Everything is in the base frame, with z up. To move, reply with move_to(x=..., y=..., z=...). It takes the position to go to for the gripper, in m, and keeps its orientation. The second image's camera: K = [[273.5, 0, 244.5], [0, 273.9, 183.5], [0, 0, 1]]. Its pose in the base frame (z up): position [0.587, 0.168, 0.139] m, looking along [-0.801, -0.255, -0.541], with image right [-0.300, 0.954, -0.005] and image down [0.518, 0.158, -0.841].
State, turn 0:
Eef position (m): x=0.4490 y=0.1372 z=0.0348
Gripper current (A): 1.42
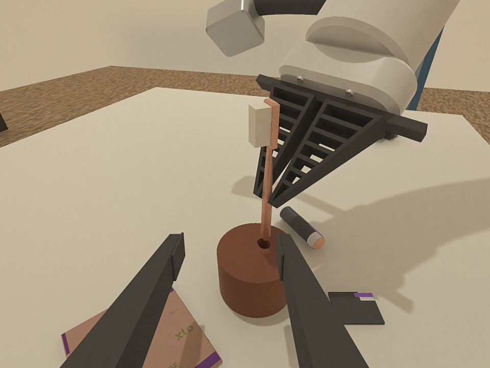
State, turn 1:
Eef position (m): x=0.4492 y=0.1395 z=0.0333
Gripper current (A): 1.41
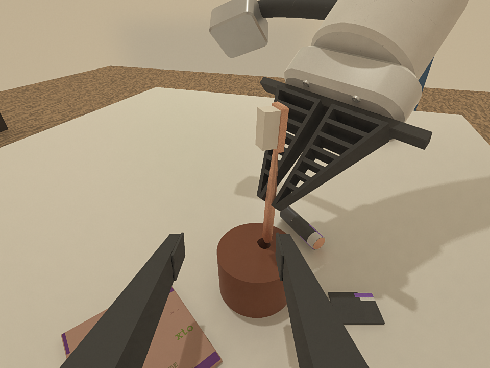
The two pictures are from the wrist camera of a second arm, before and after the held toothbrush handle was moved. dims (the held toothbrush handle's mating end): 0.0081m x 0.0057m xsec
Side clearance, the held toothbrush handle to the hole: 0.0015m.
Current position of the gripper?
x=0.4492 y=0.1395 z=0.0333
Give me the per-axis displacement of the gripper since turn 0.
x=0.0002 y=0.0023 z=-0.0015
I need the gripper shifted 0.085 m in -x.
move_to(x=0.3642, y=0.1395, z=0.0333)
